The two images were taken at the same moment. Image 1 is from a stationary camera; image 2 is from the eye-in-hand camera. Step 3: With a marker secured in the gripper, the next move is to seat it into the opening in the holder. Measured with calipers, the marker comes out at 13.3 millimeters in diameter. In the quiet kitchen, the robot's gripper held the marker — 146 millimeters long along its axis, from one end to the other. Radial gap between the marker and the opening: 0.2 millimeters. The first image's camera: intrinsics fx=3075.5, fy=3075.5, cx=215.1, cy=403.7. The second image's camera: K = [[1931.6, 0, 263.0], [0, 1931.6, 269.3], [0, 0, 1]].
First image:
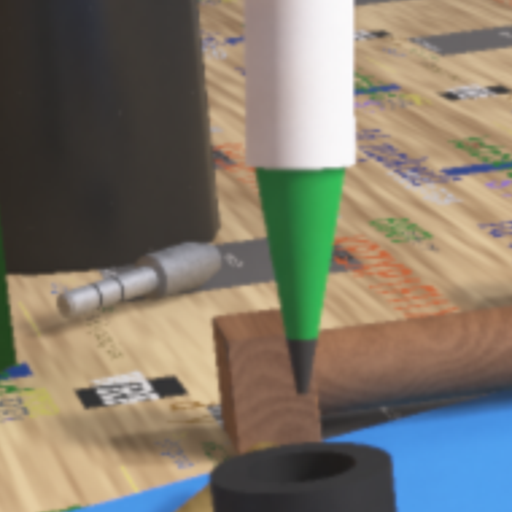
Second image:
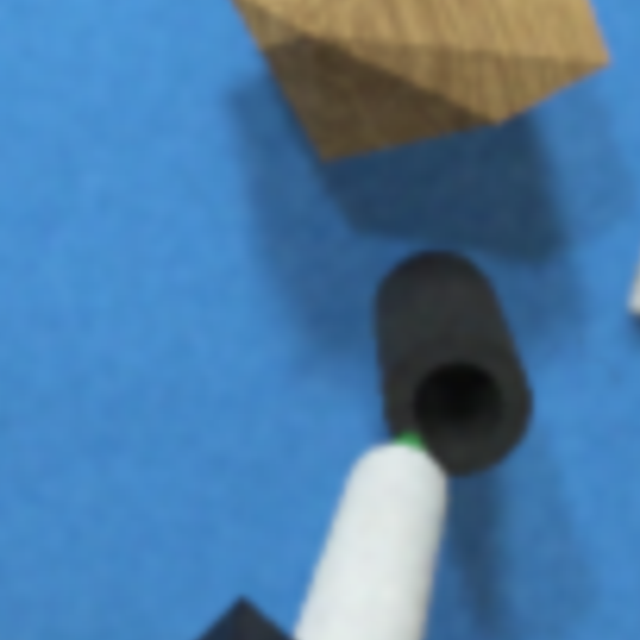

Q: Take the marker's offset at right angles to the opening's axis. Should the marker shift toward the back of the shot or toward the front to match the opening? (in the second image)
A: Toward the front
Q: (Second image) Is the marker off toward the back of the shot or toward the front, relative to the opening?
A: Toward the back
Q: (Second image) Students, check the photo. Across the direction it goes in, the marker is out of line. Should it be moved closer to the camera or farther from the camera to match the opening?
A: Closer
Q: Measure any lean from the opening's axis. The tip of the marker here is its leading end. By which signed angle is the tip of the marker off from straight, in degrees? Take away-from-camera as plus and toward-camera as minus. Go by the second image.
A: +3°
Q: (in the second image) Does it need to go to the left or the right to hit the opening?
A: right
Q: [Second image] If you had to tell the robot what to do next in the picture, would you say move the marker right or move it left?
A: I'd say move it right.
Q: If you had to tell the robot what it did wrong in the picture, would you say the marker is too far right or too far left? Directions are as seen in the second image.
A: I'd say it's too far left.
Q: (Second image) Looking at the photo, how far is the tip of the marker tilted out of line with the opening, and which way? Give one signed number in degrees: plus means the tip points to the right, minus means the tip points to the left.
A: 6°
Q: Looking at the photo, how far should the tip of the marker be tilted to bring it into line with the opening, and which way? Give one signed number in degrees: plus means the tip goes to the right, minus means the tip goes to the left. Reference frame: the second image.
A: -6°
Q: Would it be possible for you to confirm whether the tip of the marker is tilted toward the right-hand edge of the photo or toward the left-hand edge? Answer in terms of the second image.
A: It is tilted toward the right-hand edge.
